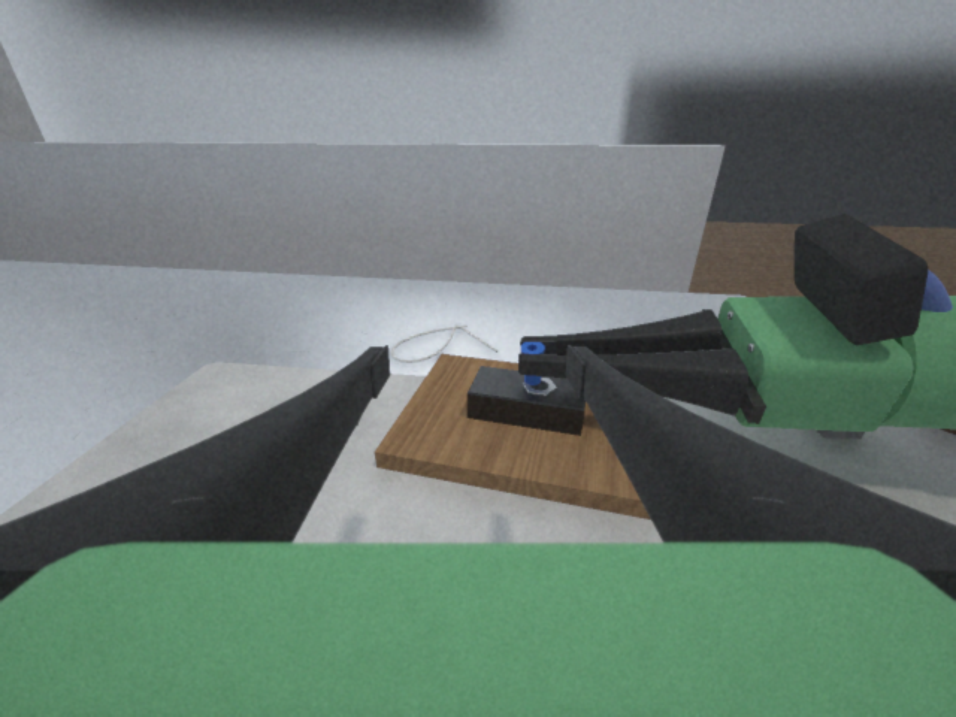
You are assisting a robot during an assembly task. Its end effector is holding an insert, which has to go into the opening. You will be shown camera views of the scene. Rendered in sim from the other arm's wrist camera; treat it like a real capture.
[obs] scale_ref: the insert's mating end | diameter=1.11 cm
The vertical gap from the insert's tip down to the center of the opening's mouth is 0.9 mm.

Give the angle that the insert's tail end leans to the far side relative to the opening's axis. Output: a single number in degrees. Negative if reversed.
-7
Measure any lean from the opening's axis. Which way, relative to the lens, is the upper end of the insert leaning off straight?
Toward the lens
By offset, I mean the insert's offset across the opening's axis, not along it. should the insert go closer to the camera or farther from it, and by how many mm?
closer to the camera, 4.2 mm
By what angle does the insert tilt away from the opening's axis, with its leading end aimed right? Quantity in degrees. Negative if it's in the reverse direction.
4
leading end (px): (532, 379)
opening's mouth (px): (539, 385)
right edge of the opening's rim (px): (548, 385)
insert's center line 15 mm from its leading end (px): (532, 361)
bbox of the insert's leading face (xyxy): [524, 374, 541, 385]
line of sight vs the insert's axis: 51°
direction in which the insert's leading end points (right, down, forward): [0.09, 0.81, 0.58]
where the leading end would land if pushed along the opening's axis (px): (532, 381)
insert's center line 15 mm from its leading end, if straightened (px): (534, 360)
